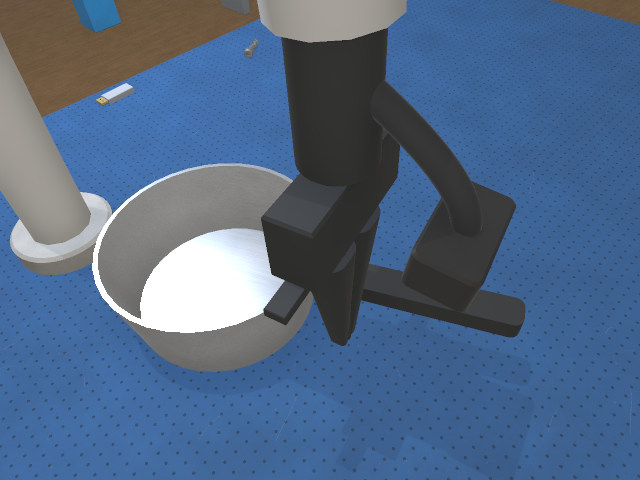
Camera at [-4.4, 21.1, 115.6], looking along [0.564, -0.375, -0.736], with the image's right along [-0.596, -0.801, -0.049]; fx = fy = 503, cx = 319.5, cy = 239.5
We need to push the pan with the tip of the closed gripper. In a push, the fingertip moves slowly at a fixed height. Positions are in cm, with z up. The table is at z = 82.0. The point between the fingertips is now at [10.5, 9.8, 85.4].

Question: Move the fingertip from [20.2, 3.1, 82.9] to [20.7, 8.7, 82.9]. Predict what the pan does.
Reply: It slides along with almost no turn.
